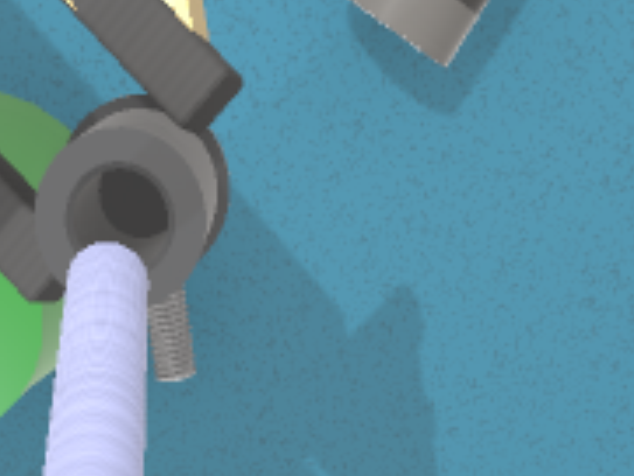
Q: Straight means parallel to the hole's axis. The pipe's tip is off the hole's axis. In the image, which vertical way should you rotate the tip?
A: Down
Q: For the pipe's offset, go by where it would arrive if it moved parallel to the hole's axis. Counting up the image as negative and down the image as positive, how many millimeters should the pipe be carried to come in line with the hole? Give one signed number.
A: -4.3 mm
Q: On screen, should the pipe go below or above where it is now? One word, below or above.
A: above
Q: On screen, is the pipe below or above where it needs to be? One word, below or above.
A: below
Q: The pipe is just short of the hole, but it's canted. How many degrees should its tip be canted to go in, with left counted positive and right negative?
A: -4°
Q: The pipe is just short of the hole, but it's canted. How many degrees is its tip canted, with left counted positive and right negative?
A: +4°
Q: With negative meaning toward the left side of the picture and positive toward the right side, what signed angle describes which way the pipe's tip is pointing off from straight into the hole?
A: -4°
